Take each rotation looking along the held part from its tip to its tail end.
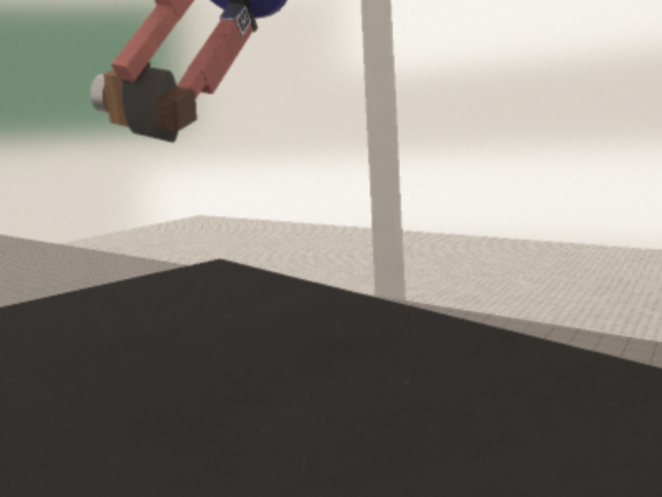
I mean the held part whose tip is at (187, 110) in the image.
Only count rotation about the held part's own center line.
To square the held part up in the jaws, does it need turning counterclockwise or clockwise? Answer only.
counterclockwise

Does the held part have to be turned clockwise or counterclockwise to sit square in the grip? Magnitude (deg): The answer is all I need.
counterclockwise, 28°
